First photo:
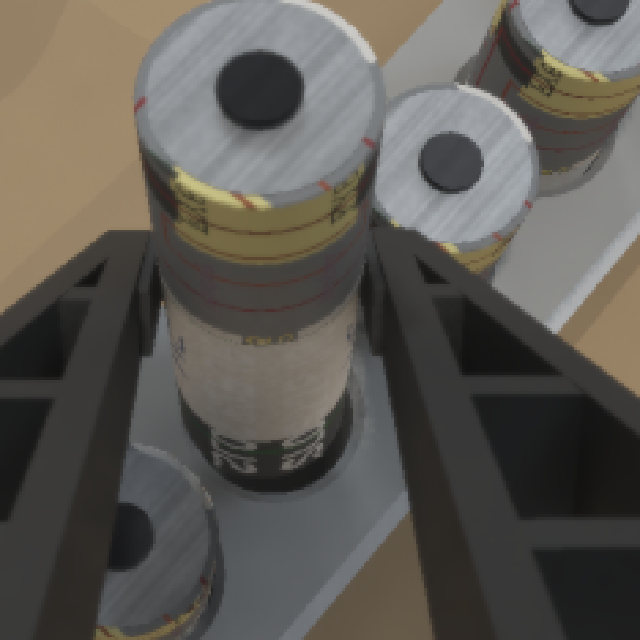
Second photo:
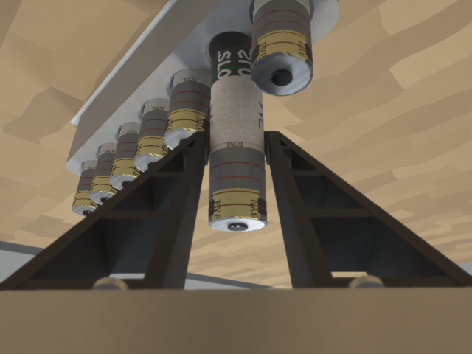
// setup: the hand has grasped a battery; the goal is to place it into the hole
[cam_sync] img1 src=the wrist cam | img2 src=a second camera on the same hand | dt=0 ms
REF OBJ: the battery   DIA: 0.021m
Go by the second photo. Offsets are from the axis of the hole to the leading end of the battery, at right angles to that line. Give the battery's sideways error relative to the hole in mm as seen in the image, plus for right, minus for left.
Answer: +2 mm
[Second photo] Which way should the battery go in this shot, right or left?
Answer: It should go left.
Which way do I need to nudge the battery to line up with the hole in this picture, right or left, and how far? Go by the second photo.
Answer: Left, 2 mm
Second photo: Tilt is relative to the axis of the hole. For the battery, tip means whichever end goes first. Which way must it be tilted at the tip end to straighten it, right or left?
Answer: right
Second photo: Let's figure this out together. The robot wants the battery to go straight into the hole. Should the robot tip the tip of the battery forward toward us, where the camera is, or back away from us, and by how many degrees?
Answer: Back away from us, 7 degrees.
